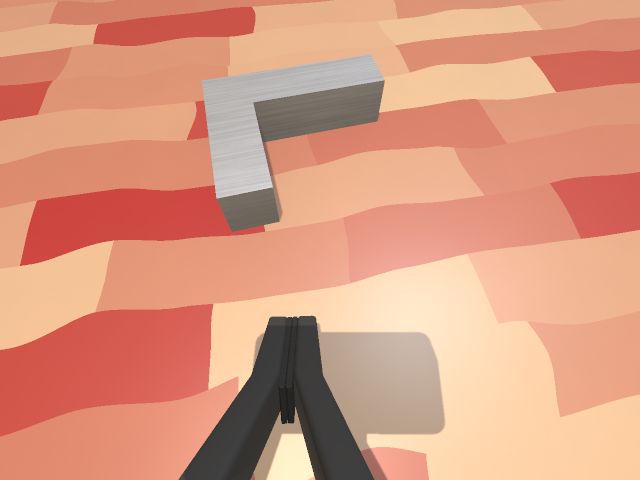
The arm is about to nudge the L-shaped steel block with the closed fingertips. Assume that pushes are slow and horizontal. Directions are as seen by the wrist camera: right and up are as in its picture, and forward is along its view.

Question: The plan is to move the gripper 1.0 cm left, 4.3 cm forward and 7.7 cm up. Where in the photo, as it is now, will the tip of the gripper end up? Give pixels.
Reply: (280, 160)

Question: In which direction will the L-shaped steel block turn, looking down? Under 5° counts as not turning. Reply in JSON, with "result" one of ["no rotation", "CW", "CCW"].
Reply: {"result": "no rotation"}
